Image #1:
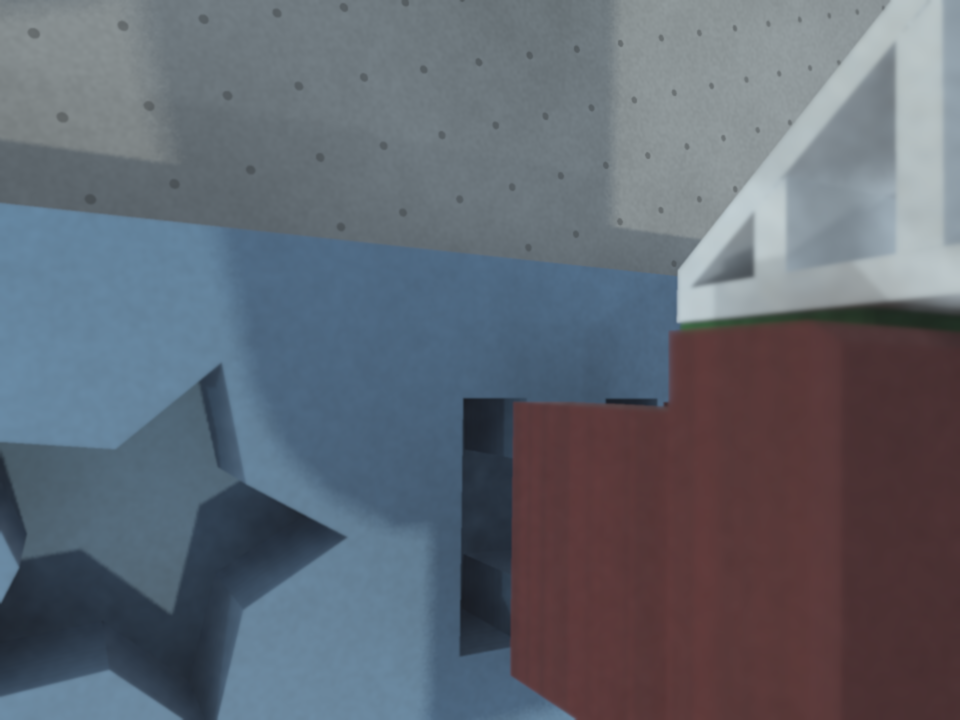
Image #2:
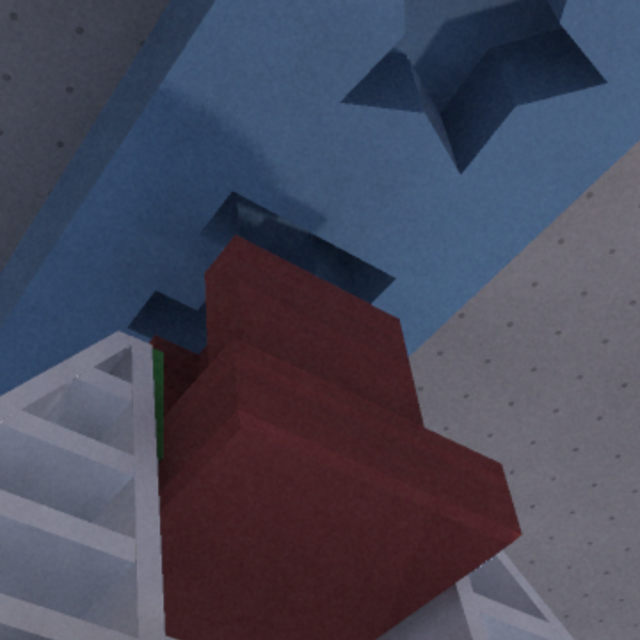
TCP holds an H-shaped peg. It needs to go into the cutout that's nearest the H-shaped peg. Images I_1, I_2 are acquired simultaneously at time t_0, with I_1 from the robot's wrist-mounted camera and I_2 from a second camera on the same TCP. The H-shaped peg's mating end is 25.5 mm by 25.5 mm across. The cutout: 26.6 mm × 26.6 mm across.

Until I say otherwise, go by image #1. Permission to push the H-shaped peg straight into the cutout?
Yes. It's lined up and straight, so push it straight in.
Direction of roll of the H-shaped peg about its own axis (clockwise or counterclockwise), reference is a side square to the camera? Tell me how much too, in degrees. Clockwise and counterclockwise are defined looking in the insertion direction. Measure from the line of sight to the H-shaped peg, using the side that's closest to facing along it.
16 deg counterclockwise
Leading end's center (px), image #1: x=618, y=526
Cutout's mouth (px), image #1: x=566, y=517
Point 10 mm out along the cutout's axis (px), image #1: x=624, y=533
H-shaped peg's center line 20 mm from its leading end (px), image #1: x=782, y=571
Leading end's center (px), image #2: x=261, y=343
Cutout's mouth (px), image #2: x=258, y=303
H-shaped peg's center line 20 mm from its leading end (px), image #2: x=271, y=457
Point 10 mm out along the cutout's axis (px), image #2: x=262, y=353
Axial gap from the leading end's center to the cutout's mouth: 8.7 mm
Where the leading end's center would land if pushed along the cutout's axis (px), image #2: x=257, y=301
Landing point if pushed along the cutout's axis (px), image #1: x=568, y=513
